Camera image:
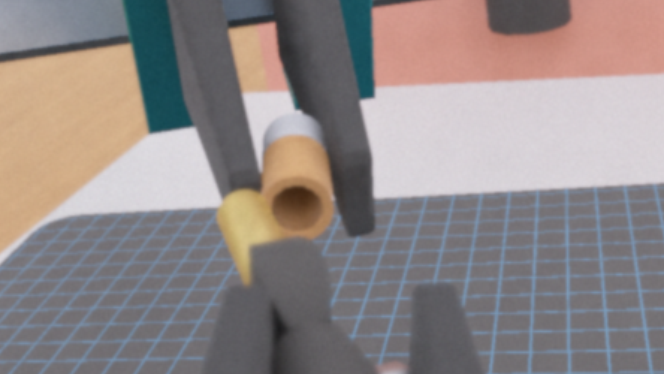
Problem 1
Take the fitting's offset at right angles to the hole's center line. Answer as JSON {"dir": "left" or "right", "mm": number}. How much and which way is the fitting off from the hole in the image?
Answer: {"dir": "left", "mm": 7.5}
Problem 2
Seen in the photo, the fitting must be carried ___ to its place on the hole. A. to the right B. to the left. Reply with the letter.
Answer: A
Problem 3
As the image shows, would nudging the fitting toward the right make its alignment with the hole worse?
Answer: No
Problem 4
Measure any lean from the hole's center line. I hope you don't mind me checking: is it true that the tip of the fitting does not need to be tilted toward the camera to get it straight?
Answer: Yes
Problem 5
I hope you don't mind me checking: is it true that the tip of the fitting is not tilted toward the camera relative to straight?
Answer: No
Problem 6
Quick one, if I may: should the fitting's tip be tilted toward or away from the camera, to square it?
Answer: Away
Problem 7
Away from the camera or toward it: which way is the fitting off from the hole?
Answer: toward
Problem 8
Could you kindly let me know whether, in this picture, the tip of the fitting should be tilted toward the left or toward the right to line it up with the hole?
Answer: The tip should be tilted toward the right.
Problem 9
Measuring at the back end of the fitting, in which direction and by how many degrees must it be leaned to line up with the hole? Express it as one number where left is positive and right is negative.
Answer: +16°
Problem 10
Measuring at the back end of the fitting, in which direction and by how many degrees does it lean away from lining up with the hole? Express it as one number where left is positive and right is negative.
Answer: -16°
